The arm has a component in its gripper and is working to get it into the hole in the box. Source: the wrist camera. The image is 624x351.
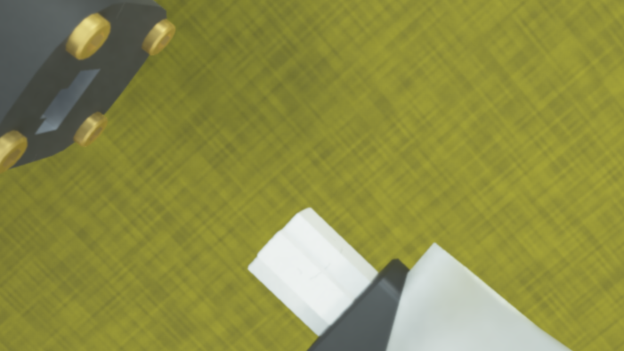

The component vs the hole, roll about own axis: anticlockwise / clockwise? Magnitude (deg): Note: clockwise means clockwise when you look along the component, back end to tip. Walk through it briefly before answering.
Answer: Across its tip, its midline runs from (254, 263) to (303, 209)
Matched to the hole, that would run from (253, 263) to (303, 209)
So it's rolled about 1° anticlockwise
So: anticlockwise, 1 degree
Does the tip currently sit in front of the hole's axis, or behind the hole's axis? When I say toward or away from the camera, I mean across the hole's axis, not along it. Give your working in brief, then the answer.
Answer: Tip at (278, 236), hole at (68, 101)
Gap along the axis ≈ 37.4 mm
Pushed straight in, it lands at (74, 78)
Its miss has a component of 10.8 px toward the viewer
Scale that way ≈ 2.05 px/mm
Offset = 10.8 / 2.05 = 5.3 mm
So: in front
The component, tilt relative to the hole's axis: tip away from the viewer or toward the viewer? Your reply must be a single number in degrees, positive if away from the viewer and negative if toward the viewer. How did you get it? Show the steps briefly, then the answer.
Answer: If it were straight, the component would be seen about 91° from end-on
It's seen about 84° from end-on
Its back end leans 91 - 84 = 7° toward the viewer, so its tip points away from the viewer
So: 7
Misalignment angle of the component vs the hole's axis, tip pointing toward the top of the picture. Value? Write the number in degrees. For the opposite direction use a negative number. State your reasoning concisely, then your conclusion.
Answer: Tip at (278, 236)
20 mm back along its center line: (373, 327)
If it were straight, that would be at (380, 315)
The difference has a component of 13.5 px toward the bottom of the picture
At about 6.56 px/mm, that's 13.5 / 6.56 = 2.1 mm
Its back end leans asin(2.1 / 20) = 6° that way, so its tip points toward the top of the picture
So: 6
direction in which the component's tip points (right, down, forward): [-0.72, -0.69, -0.01]
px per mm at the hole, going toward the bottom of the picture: 6.7
